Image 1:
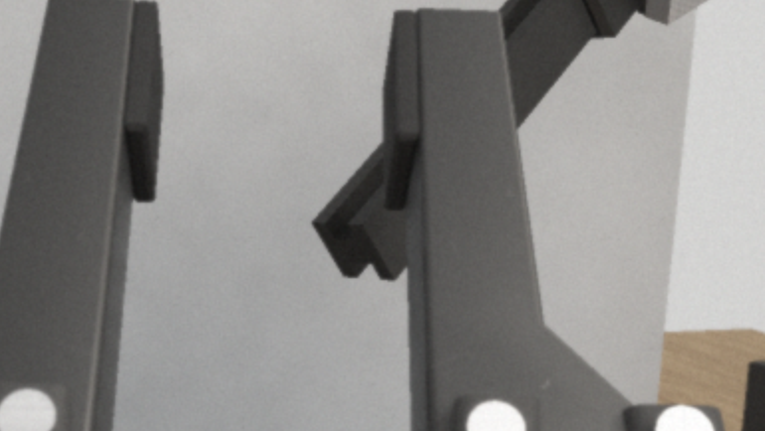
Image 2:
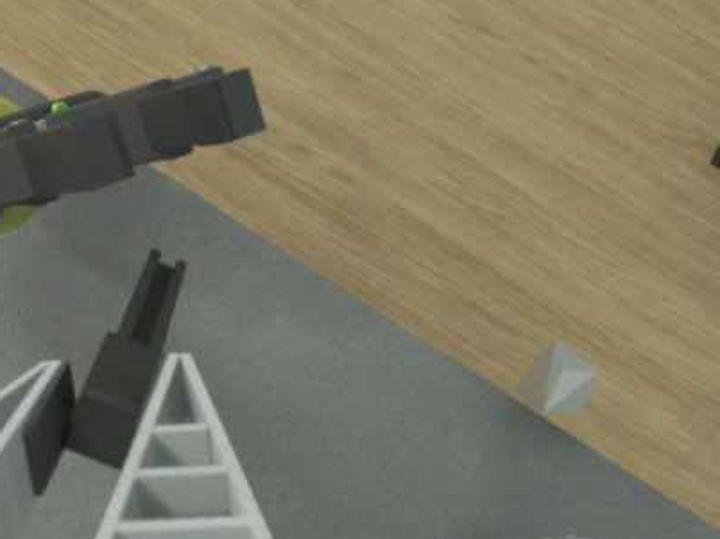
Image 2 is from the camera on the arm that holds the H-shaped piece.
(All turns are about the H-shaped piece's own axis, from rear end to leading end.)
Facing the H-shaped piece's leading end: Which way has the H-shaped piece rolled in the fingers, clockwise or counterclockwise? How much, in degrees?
29° counterclockwise
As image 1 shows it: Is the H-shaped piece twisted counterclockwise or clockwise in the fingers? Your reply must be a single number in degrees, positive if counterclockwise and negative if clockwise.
29
